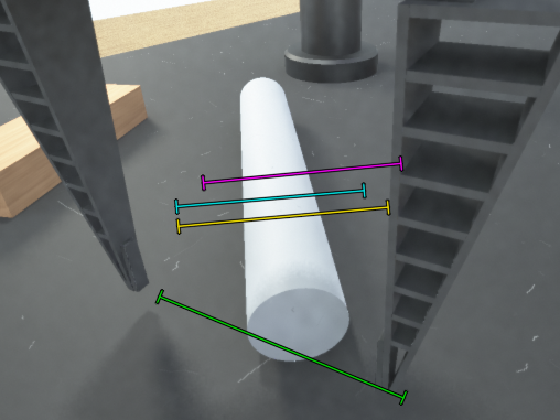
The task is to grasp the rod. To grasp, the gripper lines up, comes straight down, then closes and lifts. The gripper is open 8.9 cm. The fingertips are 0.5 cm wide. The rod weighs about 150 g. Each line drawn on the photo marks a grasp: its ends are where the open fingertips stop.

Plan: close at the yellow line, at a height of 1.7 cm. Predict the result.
It's held firmly, and lifts cleanly.
